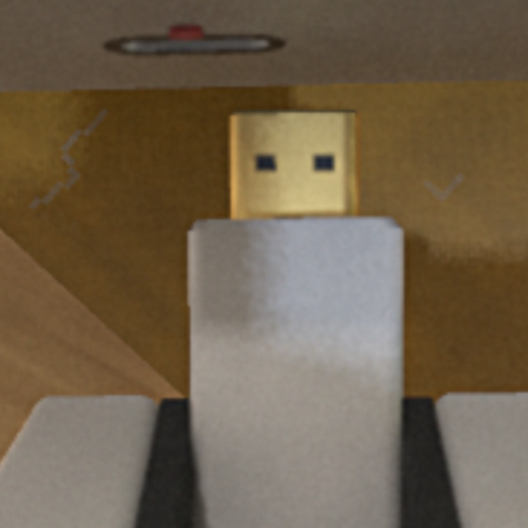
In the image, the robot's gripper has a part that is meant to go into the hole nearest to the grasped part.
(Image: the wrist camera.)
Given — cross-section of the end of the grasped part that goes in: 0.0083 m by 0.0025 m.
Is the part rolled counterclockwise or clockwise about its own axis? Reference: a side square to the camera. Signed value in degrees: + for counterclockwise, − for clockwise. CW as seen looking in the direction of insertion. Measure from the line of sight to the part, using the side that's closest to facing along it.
0
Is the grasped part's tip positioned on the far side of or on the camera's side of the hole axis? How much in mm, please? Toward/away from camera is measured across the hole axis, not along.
6.3 mm to the far side
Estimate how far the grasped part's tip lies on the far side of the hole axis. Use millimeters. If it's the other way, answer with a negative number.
6.3
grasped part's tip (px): (294, 112)
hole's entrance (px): (194, 44)
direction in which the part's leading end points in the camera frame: [-0.01, -0.99, -0.11]
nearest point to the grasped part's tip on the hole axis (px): (195, 95)
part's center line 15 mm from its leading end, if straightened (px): (295, 349)
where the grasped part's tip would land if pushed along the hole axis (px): (294, 65)
